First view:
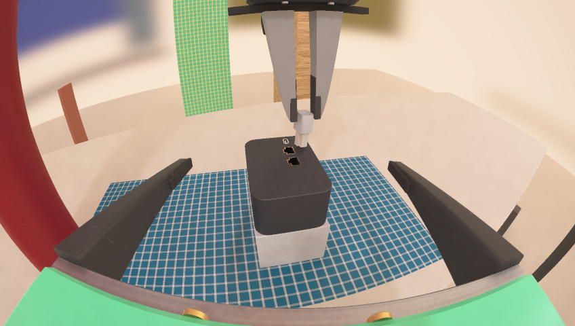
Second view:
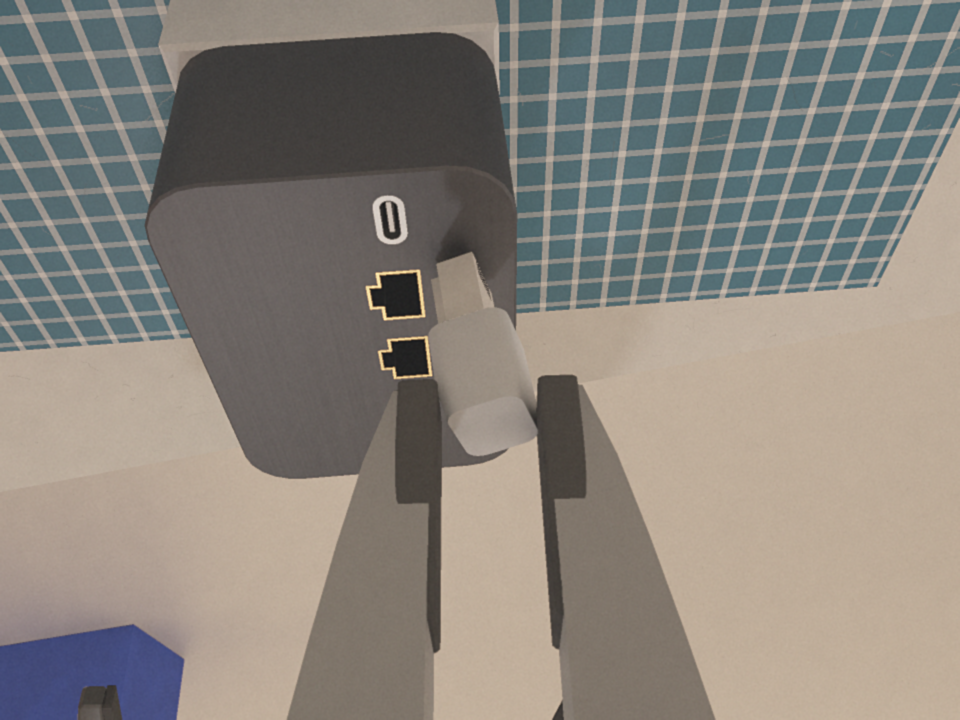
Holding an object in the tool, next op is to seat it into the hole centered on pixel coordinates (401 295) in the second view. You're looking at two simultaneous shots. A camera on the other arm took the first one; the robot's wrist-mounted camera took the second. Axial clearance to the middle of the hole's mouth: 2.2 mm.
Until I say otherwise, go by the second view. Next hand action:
Tilt the object's back end 4° to the left, pivoting on its tip. Twist it 16° clockwise, as seen from its back end. Shift the object 11.7 mm to the left and 6.1 mm away from the viewer. Then push it straight in.
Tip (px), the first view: [300, 144]
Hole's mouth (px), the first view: [289, 150]
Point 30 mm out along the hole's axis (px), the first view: [290, 120]
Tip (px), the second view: [464, 277]
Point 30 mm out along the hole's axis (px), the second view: [405, 430]
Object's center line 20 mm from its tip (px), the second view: [481, 364]
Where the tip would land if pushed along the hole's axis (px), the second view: [463, 269]
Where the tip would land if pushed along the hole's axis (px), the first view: [300, 146]

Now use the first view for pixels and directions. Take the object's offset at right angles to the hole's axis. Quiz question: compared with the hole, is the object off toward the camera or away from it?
Away from it

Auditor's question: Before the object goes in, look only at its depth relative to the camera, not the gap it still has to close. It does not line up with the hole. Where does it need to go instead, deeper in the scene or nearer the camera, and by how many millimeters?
Nearer the camera, 8.6 mm
